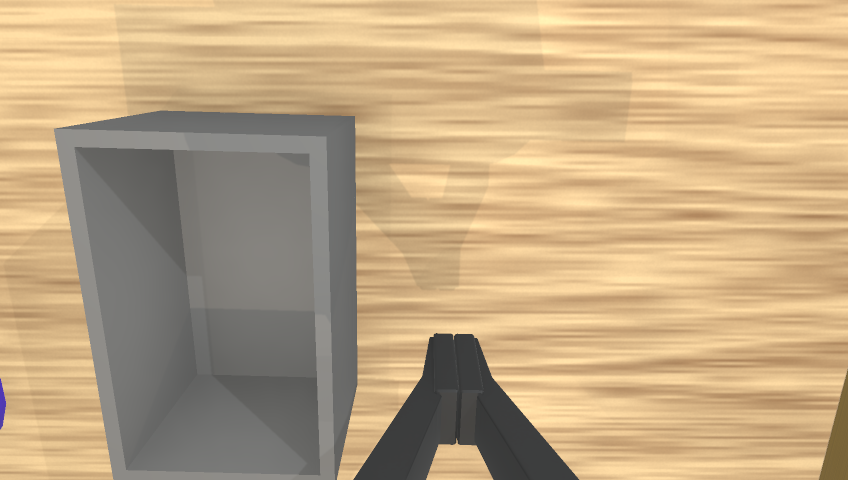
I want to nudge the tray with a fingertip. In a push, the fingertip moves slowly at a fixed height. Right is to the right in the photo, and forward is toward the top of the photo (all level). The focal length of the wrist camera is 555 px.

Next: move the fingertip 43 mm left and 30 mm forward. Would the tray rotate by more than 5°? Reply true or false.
true
